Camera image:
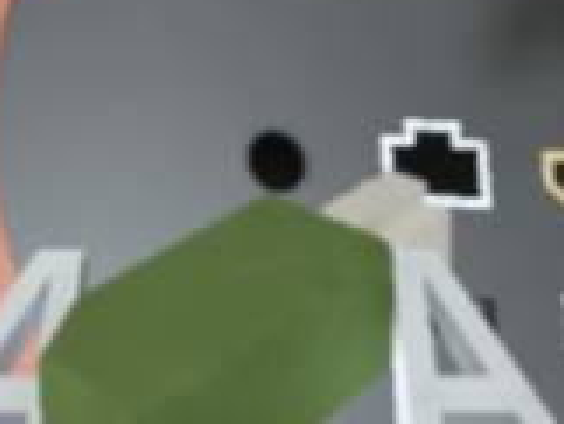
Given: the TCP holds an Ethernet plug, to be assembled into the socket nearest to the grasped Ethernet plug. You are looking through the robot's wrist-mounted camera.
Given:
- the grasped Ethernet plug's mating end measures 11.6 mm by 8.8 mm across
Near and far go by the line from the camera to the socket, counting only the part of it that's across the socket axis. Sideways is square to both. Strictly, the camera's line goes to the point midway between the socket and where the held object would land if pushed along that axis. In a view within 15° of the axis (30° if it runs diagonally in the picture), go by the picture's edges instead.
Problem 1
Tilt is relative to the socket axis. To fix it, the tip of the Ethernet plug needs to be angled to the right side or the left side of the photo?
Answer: It needs to be angled to the left side.
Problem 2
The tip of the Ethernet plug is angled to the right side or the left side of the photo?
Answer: It is angled to the right side.
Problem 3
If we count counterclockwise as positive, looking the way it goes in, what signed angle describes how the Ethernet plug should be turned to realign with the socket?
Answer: 4.7°
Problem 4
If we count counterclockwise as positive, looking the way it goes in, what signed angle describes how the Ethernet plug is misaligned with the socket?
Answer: -4.7°
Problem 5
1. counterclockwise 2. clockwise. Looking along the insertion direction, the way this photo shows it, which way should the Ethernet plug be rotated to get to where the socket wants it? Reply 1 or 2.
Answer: 1
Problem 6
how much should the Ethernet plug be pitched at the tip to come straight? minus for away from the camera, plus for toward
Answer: -12.3°
